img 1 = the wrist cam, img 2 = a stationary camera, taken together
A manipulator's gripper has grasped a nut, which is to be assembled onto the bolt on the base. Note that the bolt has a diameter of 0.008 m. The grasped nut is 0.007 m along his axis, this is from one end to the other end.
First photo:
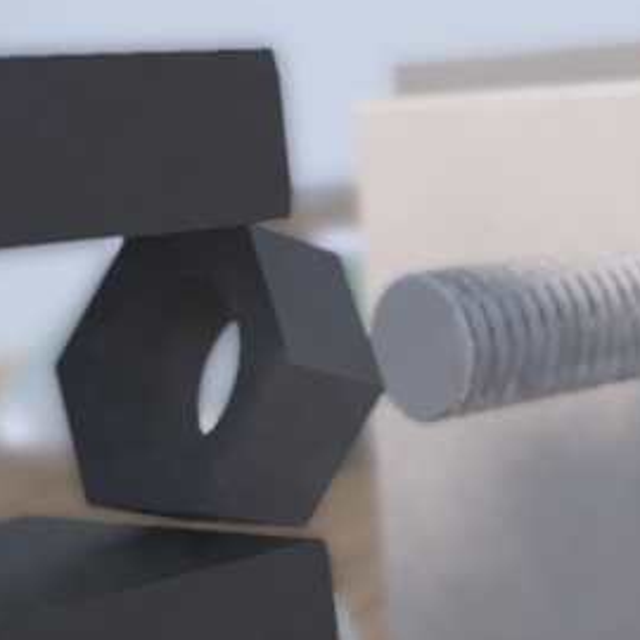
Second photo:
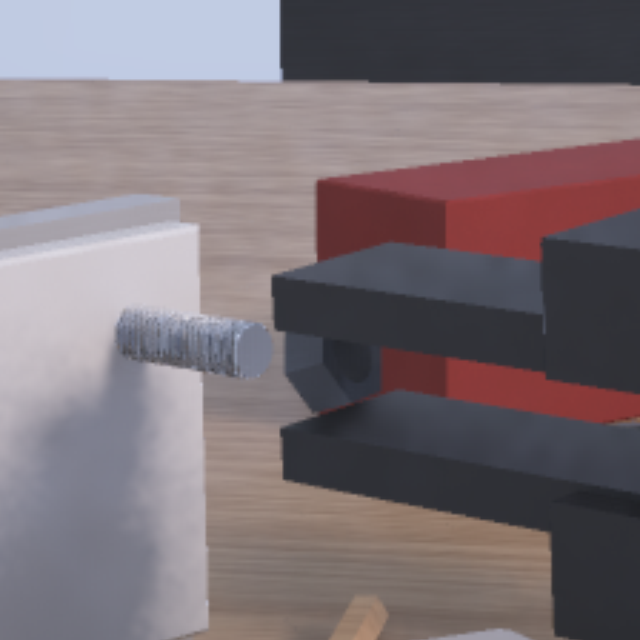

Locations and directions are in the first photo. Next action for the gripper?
Swing the nut's back end 16.5 degrees toward the bottom of the picture and 12.7 degrees further from the camera, pivoting on its leading end. Move the nut 0.6 mm toward the top of the picture and 0.7 mm further from the camera. Then push it straight on.
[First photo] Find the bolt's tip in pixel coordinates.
[415, 348]
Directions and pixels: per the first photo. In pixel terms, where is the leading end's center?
[267, 389]
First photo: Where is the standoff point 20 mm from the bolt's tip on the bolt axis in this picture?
[77, 410]
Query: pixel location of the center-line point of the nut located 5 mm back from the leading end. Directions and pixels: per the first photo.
[194, 371]
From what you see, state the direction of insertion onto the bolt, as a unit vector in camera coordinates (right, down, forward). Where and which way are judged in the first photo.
[0.70, -0.05, 0.71]
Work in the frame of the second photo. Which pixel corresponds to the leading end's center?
[312, 363]
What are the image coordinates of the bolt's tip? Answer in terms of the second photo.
[254, 351]
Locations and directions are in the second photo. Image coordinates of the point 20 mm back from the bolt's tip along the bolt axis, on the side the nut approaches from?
[361, 368]
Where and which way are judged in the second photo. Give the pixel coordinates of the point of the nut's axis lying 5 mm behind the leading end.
[341, 354]
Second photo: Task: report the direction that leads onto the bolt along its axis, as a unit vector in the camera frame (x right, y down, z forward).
[-0.71, -0.21, 0.67]
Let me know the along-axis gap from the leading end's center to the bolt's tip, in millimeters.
10.2 mm
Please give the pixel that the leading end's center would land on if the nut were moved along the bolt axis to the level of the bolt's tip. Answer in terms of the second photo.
[258, 354]
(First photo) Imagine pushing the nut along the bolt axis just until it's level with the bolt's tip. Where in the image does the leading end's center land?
[426, 359]
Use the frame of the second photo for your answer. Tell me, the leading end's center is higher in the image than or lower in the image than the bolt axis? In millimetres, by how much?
Lower, 0.3 mm
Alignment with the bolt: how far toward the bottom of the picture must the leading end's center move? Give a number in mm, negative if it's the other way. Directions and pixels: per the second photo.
-0.3
